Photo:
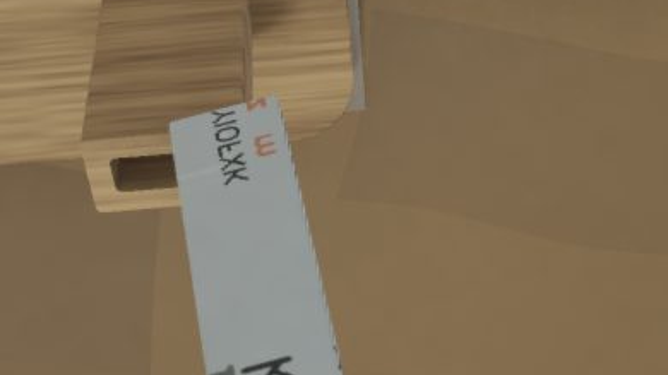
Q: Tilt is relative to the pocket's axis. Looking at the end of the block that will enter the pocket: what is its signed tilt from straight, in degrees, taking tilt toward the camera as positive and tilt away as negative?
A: 5.0°

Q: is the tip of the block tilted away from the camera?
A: no

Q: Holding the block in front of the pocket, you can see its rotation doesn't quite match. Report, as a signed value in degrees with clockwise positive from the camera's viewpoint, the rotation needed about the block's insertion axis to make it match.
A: +7.5 degrees

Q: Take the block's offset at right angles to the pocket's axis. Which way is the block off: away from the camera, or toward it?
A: toward

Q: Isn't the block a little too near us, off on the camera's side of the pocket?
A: Yes

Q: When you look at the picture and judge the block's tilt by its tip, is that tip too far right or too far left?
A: The tip is too far left.

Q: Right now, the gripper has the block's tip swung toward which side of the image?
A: Left

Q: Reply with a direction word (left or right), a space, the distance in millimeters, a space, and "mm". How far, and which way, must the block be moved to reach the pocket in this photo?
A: left 7 mm

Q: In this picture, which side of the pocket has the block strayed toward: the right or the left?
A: It has strayed toward the right.
